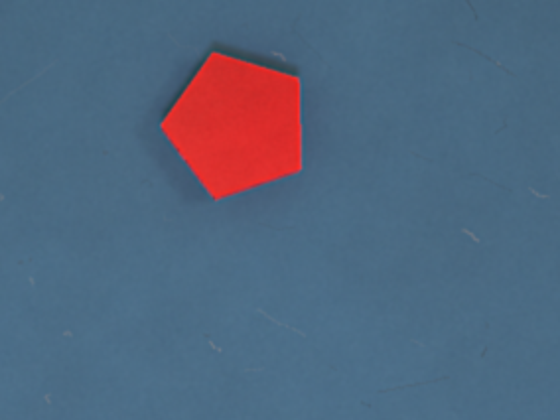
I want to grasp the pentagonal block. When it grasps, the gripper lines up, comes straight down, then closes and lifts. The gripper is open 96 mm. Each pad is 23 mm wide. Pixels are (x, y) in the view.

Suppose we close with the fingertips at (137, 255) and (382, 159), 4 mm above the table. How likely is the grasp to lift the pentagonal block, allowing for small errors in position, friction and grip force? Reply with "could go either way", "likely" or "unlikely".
could go either way
